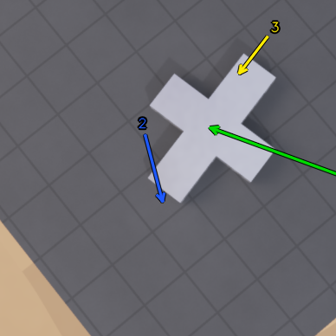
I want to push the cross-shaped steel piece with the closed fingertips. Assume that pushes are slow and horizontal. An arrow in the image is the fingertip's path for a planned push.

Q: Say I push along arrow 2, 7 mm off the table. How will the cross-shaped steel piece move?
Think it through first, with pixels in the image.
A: The push goes from [145, 135] to [162, 201].
In the image, it goes mostly down.
The center of mass is at [212, 128].
The push's line passes left of the center of mass.
Pushing down, left of the center of mass, turns it counterclockwise.
Answer: It slides, and turns counterclockwise by about 15° (seen from above).
